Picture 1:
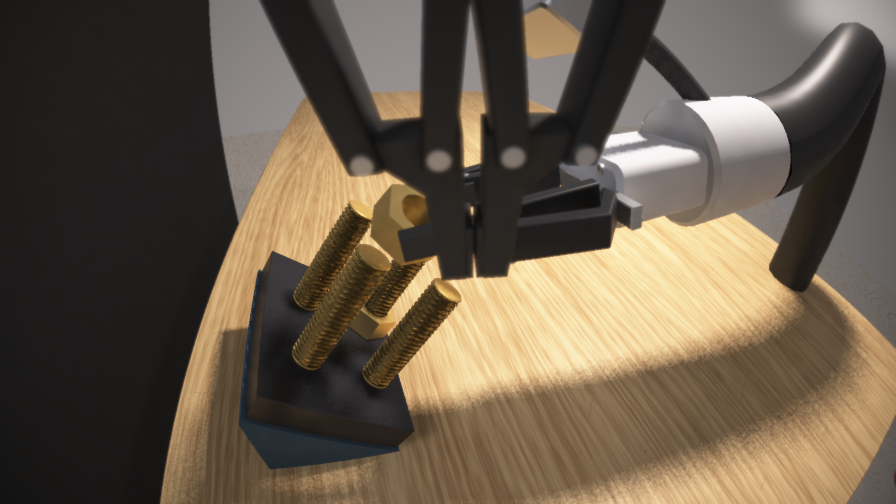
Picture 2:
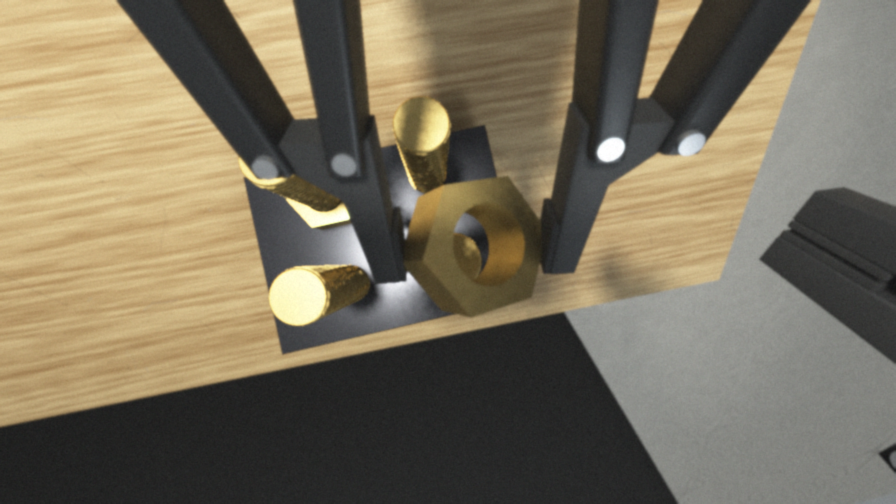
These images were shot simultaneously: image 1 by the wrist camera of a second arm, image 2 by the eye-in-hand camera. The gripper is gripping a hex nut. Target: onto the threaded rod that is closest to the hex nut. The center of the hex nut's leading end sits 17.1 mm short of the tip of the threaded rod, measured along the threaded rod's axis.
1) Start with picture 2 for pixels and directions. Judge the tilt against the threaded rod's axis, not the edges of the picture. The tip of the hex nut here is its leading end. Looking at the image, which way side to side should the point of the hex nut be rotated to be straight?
Right
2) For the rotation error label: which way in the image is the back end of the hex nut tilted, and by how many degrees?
Right, 25°
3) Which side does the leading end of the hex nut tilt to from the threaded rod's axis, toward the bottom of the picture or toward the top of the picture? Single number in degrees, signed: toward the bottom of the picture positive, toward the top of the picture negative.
1
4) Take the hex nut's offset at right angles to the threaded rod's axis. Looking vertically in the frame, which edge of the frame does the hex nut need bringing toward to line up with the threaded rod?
The bottom edge
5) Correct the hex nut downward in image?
Yes
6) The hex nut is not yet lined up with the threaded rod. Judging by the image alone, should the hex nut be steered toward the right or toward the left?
Toward the left
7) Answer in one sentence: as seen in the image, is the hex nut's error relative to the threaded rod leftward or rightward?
Its error is rightward.
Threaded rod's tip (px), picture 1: (375,255)
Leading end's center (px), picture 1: (401,233)
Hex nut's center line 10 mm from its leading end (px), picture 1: (413,222)
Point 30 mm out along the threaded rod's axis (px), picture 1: (409,206)
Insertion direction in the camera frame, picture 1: [-0.59, 0.75, 0.28]
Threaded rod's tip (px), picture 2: (452,261)
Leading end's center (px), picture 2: (458,247)
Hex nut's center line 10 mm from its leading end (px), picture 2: (476,245)
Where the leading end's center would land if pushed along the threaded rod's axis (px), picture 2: (455,249)
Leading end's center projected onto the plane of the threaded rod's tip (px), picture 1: (381,260)
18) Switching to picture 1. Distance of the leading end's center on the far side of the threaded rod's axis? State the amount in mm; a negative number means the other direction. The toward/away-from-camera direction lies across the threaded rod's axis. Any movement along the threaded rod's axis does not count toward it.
-0.1
